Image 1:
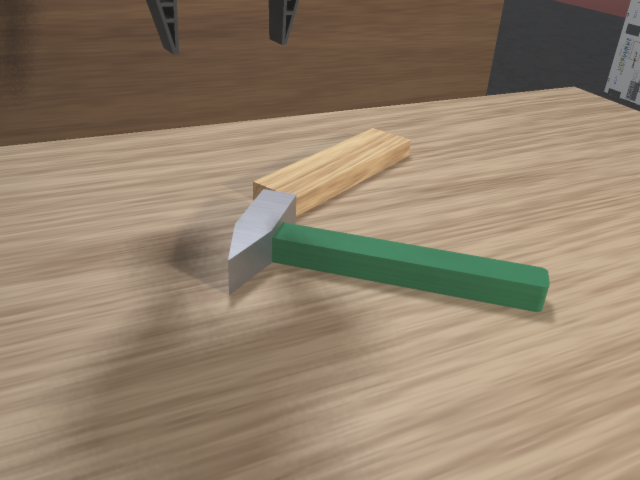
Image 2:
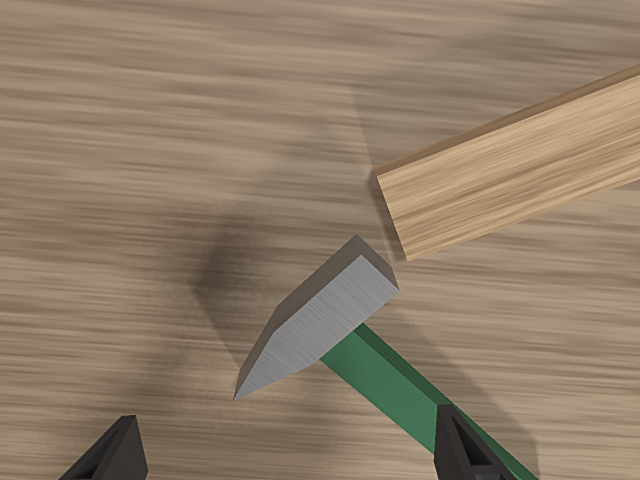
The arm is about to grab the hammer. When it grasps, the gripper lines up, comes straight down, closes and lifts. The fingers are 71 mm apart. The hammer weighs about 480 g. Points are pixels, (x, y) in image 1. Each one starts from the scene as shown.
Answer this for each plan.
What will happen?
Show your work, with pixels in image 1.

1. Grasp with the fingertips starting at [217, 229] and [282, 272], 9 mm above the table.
Way in: clear.
The fingers overlap it by 17 mm from their tips.
Width at the pads: 34 mm
Once gripped, the pads press on it about 10° from head-on.
Weight: about 480 g
Center of mass: [275, 235], 24 mm horizontally from the middle of where it's gripped
The pads can hold that.
Answer: It's held firmly, and lifts cleanly.

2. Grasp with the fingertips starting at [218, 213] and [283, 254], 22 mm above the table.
Way in: clear.
The fingers overlap it by 4 mm from their tips.
Width at the pads: 34 mm
Once gripped, the pads press on it about 10° from head-on.
Weight: about 480 g
Center of mass: [275, 235], 22 mm horizontally from the middle of where it's gripped
The pads can hold that.
Answer: It's held firmly, and lifts cleanly.
